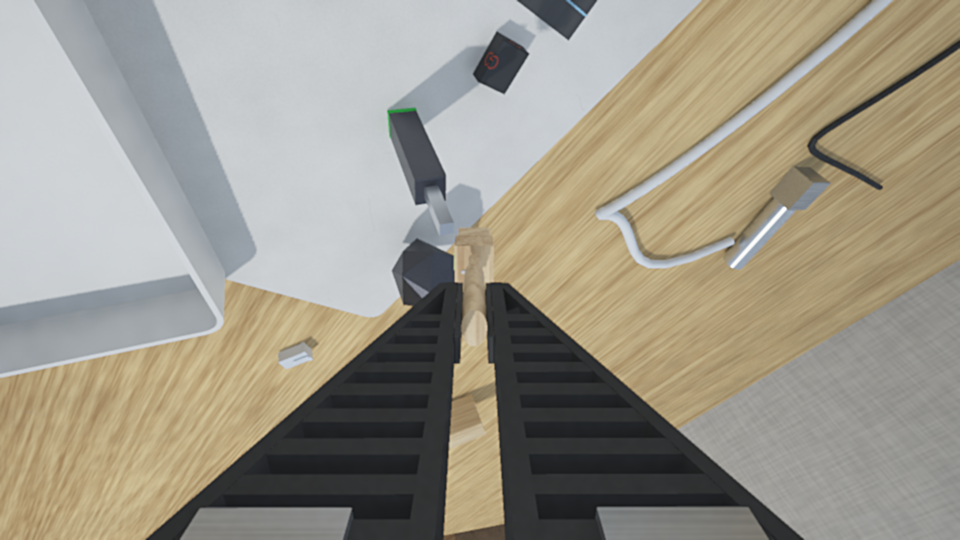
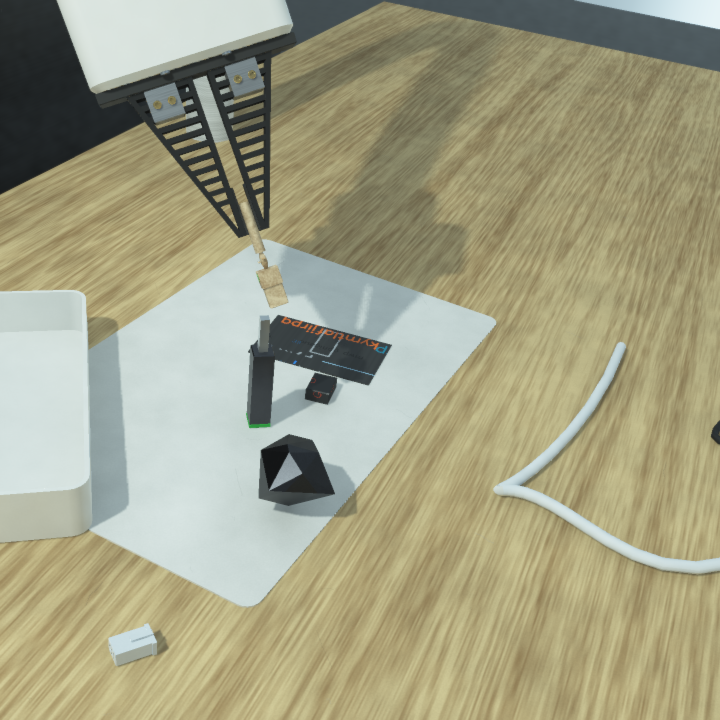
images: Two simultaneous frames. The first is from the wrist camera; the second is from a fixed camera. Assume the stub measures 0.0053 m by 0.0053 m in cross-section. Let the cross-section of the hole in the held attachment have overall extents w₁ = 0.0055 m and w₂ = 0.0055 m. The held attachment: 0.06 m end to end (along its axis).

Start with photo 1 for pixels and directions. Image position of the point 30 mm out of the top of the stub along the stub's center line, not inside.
(472, 292)
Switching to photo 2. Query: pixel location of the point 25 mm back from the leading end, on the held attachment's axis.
(264, 262)
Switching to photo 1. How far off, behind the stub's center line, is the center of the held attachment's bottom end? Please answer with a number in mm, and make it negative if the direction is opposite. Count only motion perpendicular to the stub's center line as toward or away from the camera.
2.8
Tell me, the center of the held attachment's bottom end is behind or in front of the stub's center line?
behind
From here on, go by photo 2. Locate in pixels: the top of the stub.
(264, 317)
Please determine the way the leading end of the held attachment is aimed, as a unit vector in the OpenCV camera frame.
[0.31, 0.93, 0.20]
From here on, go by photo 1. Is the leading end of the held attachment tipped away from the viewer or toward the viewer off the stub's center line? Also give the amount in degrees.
away, 31 deg
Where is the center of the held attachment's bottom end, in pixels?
(474, 241)
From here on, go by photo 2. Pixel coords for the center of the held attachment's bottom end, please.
(279, 304)
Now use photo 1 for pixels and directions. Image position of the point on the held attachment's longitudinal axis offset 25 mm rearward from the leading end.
(474, 269)
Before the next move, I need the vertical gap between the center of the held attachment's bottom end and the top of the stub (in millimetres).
8.3 mm
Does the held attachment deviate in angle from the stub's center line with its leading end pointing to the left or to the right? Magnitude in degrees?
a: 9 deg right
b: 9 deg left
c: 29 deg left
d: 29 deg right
a
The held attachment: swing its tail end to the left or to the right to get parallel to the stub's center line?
right
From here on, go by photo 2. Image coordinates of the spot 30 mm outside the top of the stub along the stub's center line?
(267, 271)
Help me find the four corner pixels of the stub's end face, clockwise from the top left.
(259, 315), (268, 315), (270, 320), (260, 320)
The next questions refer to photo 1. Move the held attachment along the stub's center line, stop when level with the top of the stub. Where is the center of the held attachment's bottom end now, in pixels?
(466, 226)
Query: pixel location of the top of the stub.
(446, 229)
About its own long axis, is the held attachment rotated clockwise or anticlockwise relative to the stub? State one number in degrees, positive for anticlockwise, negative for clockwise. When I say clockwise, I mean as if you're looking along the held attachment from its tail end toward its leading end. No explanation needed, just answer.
0
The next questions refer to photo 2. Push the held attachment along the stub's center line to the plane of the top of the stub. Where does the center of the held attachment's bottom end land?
(278, 317)
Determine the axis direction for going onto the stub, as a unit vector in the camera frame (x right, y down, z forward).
[-0.11, 0.83, 0.55]
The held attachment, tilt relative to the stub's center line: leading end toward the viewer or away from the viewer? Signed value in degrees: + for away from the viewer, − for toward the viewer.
-23
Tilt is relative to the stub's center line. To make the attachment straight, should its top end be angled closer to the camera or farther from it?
It should be angled closer to the camera.
